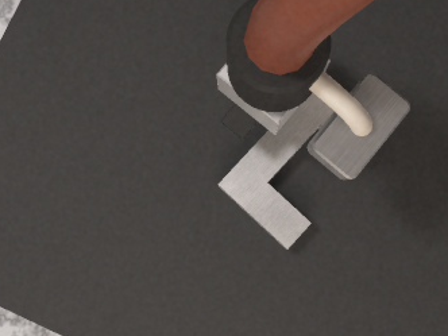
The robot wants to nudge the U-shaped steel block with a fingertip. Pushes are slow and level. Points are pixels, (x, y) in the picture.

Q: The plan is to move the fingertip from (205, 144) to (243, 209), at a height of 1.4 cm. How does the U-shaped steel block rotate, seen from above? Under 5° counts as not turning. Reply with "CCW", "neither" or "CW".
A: CCW

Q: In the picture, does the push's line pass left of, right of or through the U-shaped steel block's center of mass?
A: Left of it
